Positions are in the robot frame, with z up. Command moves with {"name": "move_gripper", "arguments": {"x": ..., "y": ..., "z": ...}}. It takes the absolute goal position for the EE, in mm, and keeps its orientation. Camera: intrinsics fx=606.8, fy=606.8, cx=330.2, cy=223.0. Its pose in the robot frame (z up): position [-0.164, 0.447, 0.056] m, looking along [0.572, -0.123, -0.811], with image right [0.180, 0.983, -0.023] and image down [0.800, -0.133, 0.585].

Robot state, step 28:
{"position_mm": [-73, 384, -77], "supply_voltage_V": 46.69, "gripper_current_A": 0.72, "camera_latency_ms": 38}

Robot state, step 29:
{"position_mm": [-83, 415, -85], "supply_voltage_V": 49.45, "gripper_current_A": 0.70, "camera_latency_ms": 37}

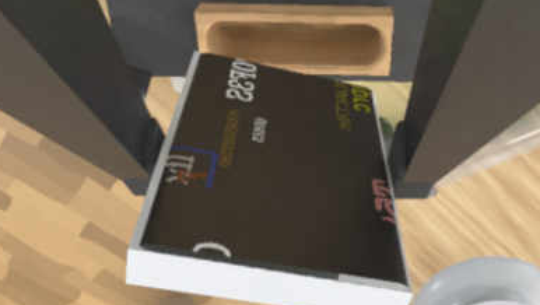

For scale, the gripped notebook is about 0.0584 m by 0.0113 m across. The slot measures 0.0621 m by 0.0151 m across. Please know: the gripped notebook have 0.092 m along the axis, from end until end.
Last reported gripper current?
0.70 A
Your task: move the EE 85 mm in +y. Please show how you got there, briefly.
Now at [-83, 415, -85]
Move by [0, 85, 0]
x: -83 + 0 = -83
y: 415 + 85 = 500
z: -85 + 0 = -85
Answer: {"name": "move_gripper", "arguments": {"x": -83, "y": 500, "z": -85}}
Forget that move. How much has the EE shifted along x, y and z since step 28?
[-10, 31, -8]
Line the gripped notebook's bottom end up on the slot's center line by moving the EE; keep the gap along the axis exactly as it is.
{"name": "move_gripper", "arguments": {"x": -86, "y": 417, "z": -85}}
